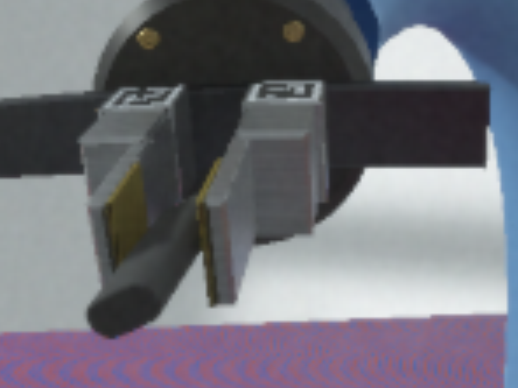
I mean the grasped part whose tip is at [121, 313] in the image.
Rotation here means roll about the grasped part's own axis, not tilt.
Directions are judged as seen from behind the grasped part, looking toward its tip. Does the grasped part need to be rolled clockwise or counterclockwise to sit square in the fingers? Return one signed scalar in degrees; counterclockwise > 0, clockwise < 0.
+29

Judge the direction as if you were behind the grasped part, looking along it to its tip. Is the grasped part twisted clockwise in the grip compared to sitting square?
yes
